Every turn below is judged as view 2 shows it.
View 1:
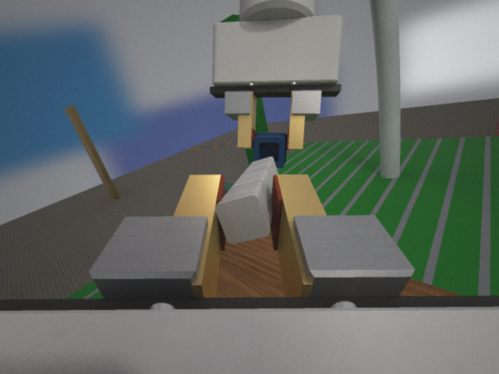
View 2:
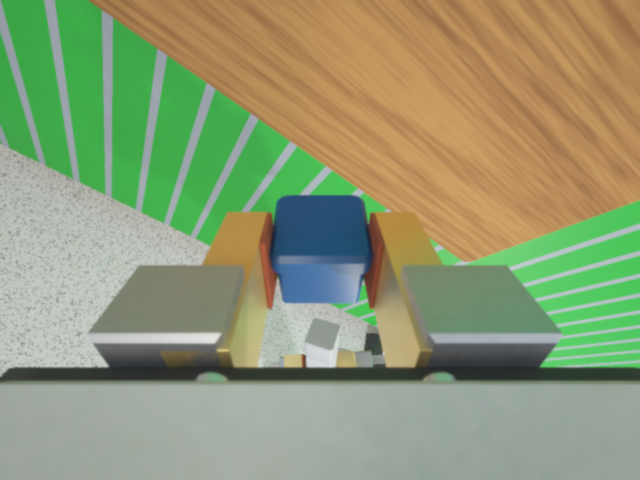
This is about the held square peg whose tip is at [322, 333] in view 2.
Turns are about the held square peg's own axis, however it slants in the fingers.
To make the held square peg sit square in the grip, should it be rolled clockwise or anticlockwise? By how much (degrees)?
anticlockwise, 18.5 degrees

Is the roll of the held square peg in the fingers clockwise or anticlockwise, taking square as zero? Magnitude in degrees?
clockwise, 18.5 degrees
